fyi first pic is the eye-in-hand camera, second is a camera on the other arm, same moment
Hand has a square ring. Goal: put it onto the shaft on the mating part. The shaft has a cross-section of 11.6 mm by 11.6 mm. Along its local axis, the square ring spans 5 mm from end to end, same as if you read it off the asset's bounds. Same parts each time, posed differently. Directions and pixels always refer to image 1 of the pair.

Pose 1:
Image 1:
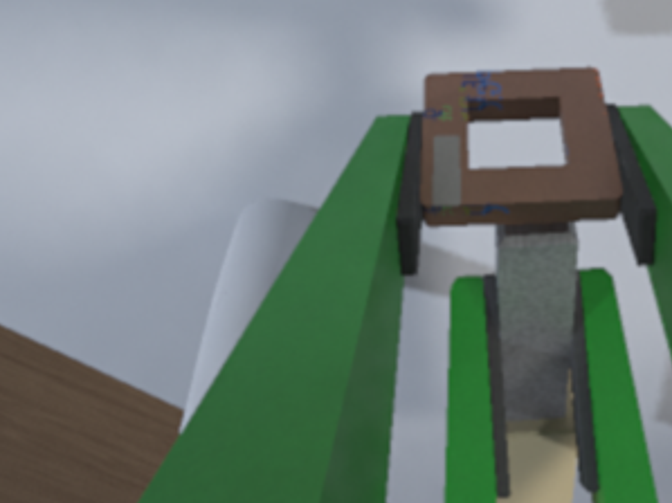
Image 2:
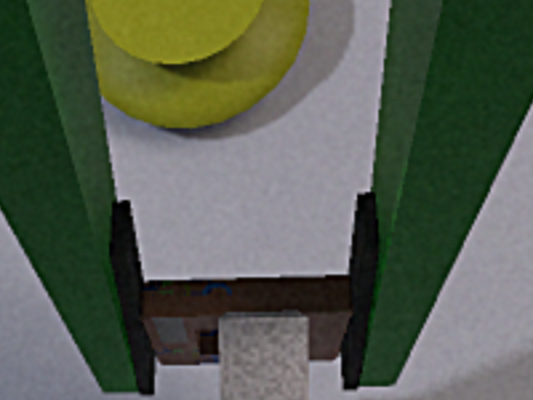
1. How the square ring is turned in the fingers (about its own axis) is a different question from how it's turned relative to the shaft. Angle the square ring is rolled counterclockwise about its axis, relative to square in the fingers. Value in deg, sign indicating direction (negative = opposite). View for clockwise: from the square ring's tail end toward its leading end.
0
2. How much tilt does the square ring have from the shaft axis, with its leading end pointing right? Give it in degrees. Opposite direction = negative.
0
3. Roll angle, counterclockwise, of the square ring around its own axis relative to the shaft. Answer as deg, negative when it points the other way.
-2

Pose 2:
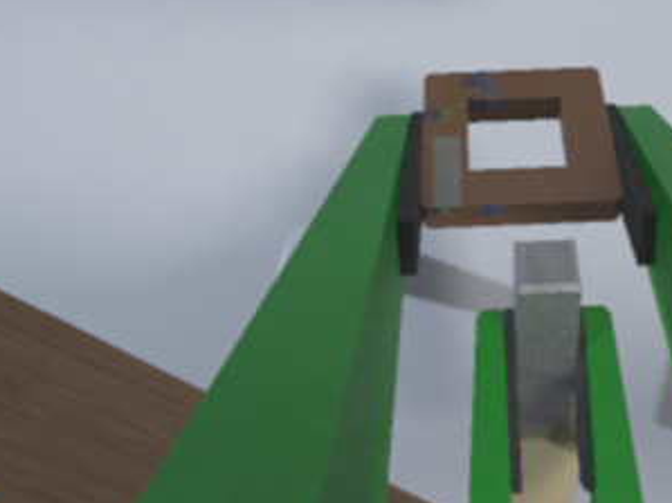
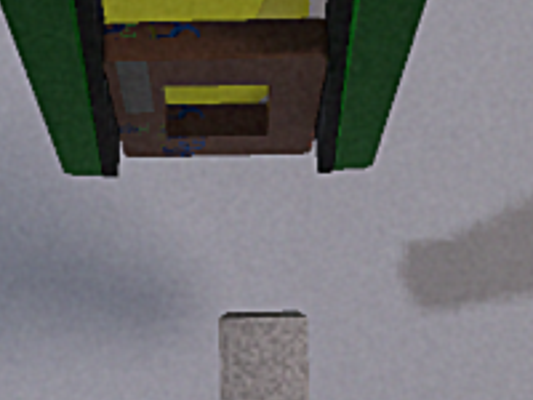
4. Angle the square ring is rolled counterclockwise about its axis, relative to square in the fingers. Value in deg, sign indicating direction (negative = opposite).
0
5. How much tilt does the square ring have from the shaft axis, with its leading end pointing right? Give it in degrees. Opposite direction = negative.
0
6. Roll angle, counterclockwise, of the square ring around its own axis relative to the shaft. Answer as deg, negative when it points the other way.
0
